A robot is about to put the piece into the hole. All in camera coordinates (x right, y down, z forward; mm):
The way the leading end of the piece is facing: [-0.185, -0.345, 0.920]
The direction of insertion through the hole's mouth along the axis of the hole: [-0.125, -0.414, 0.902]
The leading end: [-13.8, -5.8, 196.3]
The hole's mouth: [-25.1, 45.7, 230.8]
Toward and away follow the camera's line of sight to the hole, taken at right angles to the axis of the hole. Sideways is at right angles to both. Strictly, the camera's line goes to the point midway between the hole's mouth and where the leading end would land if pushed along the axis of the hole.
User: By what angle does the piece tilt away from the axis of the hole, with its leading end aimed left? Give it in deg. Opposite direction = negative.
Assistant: 4

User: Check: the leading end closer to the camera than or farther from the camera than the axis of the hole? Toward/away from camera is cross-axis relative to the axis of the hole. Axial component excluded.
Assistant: Closer

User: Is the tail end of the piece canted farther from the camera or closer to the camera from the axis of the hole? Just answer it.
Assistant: Closer

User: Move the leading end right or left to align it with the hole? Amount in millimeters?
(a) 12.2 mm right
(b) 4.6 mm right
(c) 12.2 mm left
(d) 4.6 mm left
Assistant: c
